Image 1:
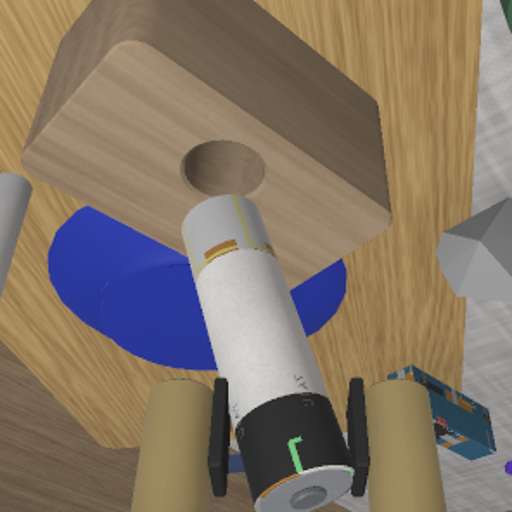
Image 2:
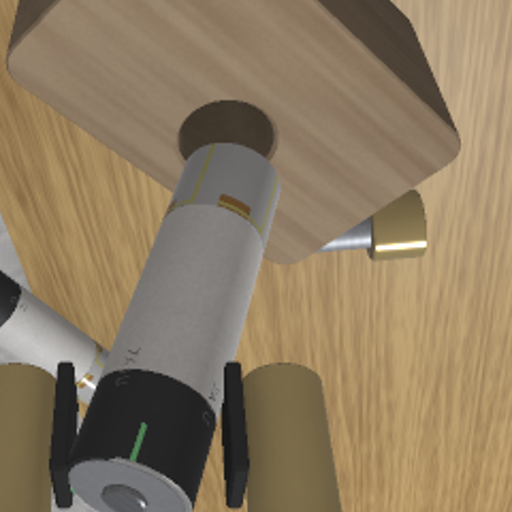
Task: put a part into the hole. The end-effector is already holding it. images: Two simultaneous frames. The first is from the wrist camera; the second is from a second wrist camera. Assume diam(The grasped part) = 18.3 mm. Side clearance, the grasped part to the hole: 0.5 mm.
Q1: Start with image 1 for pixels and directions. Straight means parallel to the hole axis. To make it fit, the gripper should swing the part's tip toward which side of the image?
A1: Right
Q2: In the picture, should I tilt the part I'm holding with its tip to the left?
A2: No
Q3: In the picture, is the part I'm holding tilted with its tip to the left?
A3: Yes
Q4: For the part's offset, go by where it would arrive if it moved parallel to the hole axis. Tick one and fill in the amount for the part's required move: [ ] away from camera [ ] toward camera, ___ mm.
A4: Toward camera, 2 mm
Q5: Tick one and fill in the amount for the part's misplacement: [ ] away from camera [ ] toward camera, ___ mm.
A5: Away from camera, 2 mm
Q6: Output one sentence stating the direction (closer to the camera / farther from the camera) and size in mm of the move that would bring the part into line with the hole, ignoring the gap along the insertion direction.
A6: Move it 2 mm closer to the camera.
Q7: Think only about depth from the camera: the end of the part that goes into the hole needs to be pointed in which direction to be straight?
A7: Toward the camera
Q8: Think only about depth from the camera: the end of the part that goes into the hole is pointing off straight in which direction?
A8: Away from the camera
